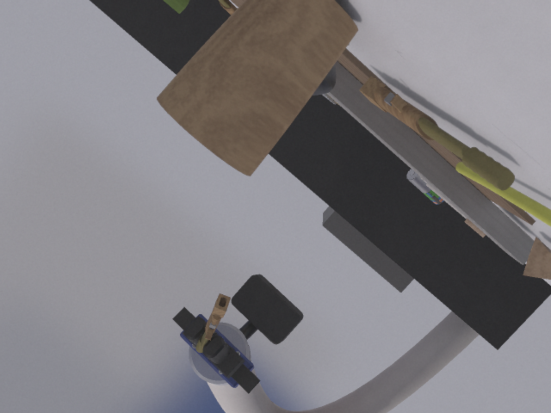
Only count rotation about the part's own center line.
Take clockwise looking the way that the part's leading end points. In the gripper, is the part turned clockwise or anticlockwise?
Clockwise
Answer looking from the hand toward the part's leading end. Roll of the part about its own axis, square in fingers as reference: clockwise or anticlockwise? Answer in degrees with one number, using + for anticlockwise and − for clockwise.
-26
